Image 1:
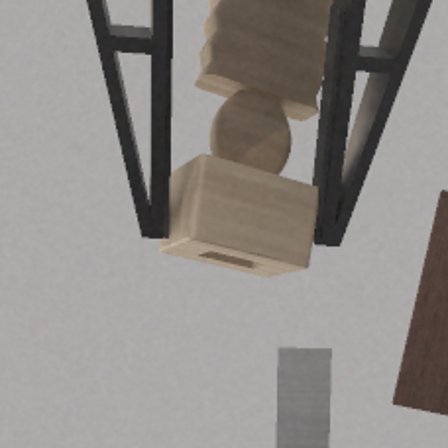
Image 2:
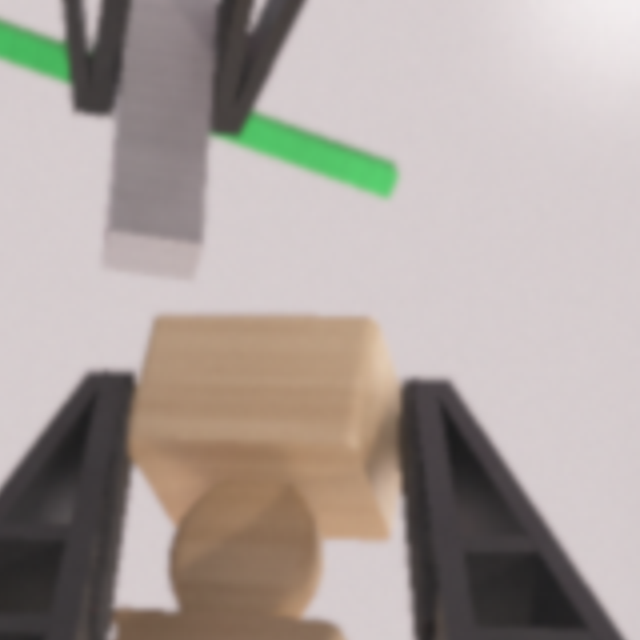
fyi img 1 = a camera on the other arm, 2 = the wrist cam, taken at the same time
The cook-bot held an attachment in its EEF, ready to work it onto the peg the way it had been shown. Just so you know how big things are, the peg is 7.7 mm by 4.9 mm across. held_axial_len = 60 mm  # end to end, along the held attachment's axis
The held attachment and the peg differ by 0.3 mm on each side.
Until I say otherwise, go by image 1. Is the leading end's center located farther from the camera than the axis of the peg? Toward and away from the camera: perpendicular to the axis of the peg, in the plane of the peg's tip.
no
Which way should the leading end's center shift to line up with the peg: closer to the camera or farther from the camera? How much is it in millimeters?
farther, 4 mm
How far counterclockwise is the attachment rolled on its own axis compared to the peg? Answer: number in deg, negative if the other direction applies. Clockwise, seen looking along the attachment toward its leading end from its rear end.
25
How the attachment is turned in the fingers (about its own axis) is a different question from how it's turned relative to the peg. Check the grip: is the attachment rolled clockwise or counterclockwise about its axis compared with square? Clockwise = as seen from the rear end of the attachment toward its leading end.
counterclockwise
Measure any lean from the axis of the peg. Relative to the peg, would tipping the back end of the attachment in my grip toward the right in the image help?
No
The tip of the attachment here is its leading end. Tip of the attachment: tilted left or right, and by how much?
Left by 8°
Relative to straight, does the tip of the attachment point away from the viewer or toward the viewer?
toward
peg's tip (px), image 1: [304, 347]
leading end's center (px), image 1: [232, 260]
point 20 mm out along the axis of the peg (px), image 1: [308, 206]
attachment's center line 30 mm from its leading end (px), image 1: [265, 42]
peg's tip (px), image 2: [152, 257]
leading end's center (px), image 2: [284, 366]
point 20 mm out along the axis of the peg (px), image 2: [137, 467]
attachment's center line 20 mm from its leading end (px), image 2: [237, 602]
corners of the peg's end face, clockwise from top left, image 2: [108, 231], [203, 245], [193, 281], [101, 268]
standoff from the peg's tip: 12 mm
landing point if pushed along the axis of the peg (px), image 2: [287, 244]
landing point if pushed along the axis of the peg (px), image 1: [231, 346]
